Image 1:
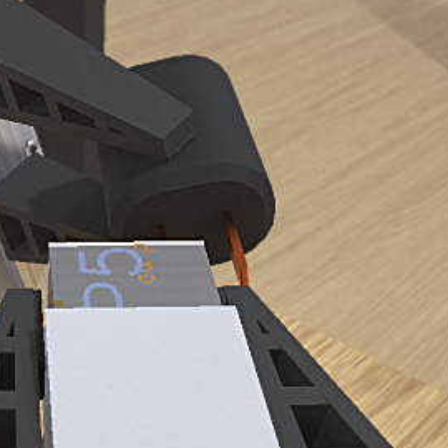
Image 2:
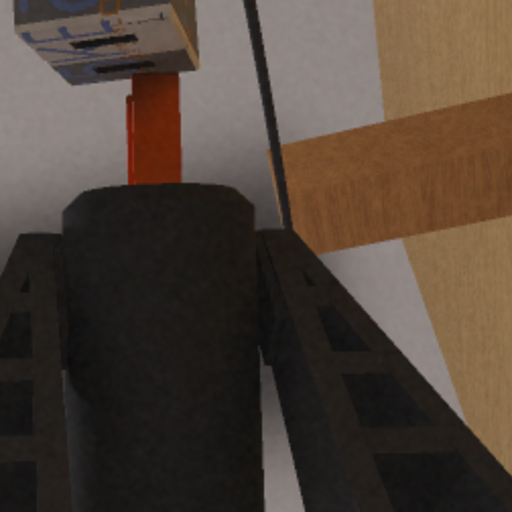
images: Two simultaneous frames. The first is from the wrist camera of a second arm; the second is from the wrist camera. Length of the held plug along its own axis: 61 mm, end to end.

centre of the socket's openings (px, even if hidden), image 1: (121, 280)
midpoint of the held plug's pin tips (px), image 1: (208, 286)
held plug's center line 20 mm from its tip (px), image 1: (190, 216)
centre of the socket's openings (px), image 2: (114, 55)
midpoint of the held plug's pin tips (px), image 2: (151, 84)
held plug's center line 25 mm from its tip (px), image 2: (155, 261)
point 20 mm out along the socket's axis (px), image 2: (124, 212)
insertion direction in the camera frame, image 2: [-0.05, -0.99, 0.09]
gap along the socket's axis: 0.3 mm
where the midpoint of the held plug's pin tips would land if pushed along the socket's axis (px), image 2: (150, 82)
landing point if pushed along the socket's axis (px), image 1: (209, 287)
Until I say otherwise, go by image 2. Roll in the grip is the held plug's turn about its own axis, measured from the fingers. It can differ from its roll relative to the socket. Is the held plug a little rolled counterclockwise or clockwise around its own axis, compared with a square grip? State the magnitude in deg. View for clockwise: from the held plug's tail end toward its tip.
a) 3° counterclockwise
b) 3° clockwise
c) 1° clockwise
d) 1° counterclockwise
a
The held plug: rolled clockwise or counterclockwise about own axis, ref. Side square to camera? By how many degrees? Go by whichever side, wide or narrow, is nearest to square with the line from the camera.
5° clockwise
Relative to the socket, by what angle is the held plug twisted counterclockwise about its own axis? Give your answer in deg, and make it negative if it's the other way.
-14
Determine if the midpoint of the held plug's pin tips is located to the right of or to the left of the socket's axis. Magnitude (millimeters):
4.5 mm right
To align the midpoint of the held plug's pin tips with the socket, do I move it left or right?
left
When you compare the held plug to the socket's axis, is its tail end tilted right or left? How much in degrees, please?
2° left
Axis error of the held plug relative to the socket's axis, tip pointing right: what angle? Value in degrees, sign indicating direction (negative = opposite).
2
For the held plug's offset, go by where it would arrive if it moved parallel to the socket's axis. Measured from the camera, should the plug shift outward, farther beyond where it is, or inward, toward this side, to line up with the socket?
Inward
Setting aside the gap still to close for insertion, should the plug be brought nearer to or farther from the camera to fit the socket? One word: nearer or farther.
nearer
